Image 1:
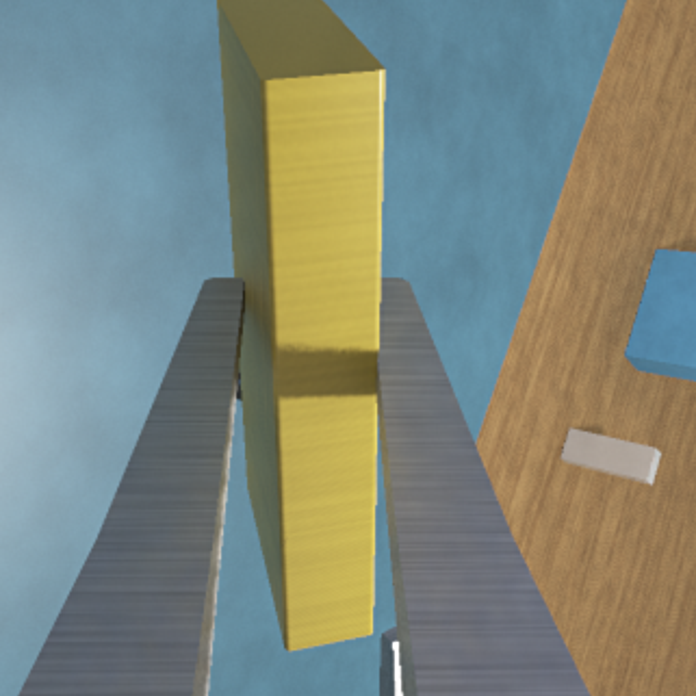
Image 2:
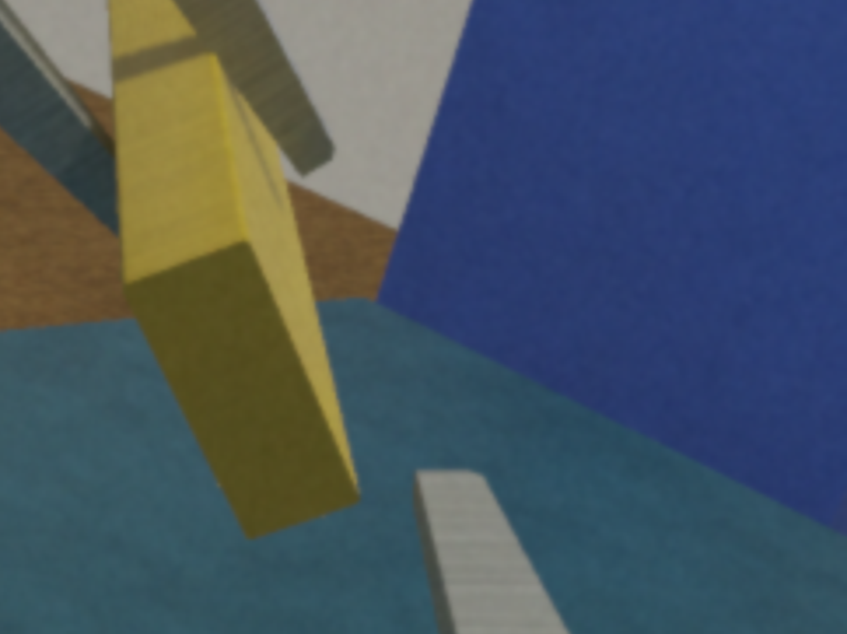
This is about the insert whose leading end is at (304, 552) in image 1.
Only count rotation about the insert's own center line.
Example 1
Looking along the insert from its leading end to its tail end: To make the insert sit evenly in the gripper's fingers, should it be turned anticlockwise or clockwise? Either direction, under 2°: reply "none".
Anticlockwise
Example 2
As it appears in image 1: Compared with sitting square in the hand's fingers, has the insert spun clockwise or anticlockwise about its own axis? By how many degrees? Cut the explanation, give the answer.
Anticlockwise, 12°
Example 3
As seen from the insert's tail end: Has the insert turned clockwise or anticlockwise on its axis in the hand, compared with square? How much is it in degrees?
Anticlockwise, 12°
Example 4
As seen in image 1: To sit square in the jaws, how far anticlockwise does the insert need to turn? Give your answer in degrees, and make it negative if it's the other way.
-12
